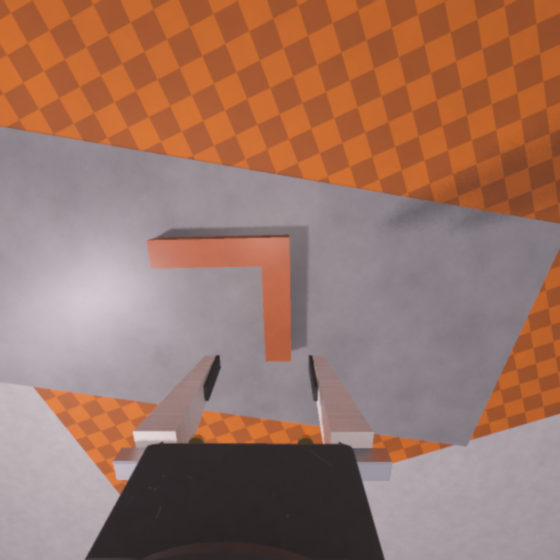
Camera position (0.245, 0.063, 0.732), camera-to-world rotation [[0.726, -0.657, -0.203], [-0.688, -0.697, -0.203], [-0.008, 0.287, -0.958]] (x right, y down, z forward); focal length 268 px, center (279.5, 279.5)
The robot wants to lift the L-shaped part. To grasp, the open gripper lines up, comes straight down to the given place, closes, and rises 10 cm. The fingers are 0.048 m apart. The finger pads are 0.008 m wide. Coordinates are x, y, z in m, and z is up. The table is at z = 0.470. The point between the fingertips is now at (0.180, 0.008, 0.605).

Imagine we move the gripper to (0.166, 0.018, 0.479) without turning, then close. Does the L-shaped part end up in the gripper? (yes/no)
no

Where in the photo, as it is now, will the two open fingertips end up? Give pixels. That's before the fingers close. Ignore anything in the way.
(230, 290) and (278, 290)

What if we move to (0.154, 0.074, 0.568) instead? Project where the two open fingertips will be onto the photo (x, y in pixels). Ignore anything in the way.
(131, 288) and (205, 288)

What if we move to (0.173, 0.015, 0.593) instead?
(208, 348) and (289, 348)

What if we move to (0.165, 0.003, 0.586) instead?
(216, 363) and (292, 363)

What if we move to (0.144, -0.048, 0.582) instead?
(251, 424) and (320, 424)
